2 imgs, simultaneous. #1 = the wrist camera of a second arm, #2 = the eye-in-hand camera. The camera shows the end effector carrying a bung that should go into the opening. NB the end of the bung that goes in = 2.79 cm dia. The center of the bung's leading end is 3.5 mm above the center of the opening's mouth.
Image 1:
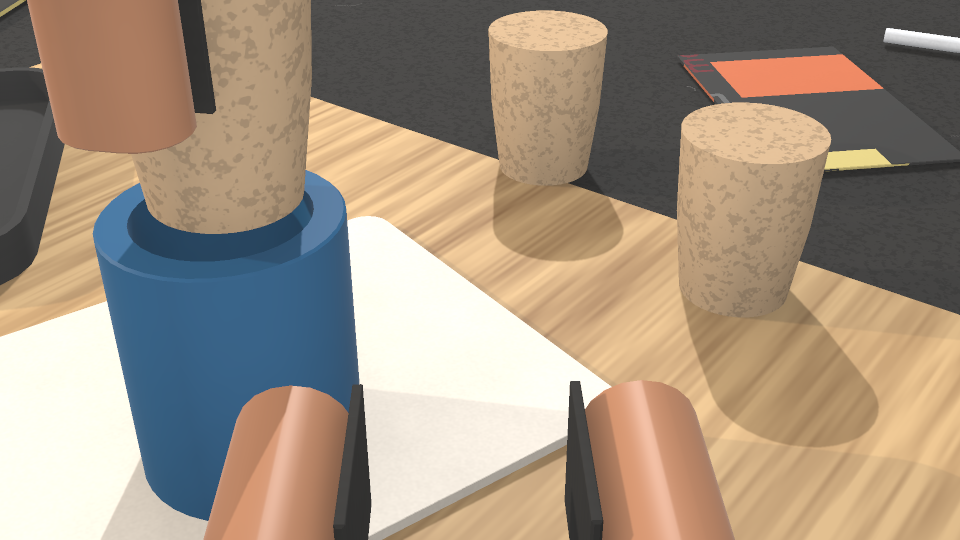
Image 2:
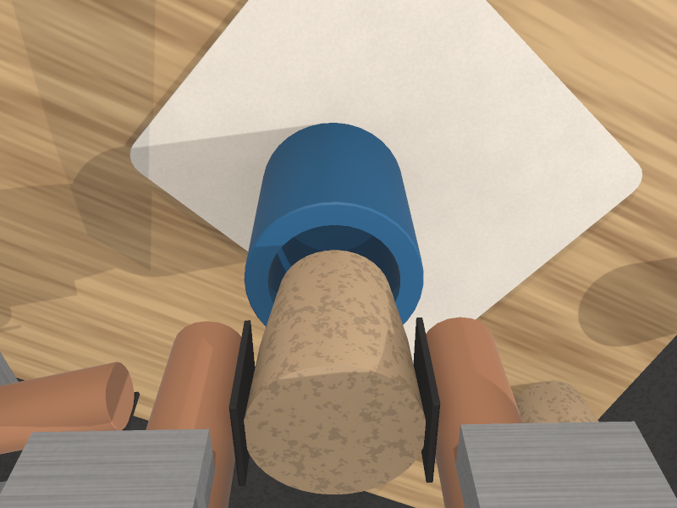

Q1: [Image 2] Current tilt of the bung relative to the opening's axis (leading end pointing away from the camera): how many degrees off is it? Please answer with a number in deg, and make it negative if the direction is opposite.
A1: -2

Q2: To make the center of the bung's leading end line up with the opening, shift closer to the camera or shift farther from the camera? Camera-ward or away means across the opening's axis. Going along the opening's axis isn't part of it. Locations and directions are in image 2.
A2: closer

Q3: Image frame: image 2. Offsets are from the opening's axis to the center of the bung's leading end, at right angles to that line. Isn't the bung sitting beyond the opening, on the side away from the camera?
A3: Yes

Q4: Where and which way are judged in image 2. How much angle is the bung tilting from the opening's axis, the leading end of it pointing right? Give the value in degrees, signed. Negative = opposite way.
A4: 0

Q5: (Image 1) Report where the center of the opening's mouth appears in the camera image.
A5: (221, 214)

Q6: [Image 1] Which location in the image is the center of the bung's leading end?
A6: (226, 194)

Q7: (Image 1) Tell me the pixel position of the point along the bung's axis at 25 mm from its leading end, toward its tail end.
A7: (208, 36)

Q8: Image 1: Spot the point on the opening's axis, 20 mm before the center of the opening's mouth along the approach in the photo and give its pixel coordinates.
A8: (203, 92)

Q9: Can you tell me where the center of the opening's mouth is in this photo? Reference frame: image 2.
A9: (334, 283)

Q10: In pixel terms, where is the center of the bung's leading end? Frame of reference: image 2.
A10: (334, 297)

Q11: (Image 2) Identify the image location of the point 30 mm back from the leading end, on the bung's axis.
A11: (334, 401)

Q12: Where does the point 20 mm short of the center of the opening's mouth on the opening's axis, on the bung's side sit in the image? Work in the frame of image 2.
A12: (335, 342)

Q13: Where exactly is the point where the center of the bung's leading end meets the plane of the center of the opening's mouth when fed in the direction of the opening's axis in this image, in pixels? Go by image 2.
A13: (334, 288)

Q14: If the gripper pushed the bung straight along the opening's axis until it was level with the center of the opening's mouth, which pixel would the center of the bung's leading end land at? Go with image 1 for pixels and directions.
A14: (229, 214)
